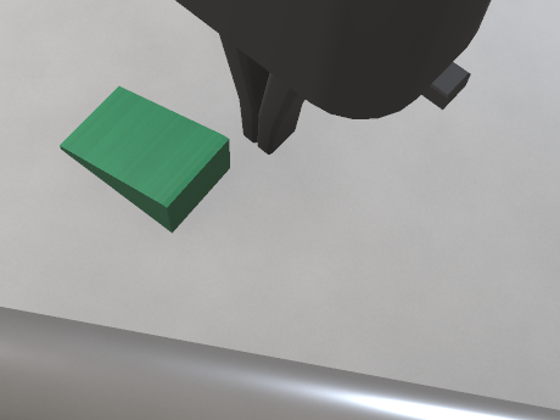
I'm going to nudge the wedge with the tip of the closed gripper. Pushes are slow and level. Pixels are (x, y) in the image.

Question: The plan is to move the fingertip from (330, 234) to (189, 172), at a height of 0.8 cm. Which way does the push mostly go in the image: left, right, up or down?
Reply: left

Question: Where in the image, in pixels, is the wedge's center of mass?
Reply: (156, 159)

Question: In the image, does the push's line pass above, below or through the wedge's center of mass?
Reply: Through it

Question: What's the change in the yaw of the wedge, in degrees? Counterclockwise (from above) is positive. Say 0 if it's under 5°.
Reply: 0
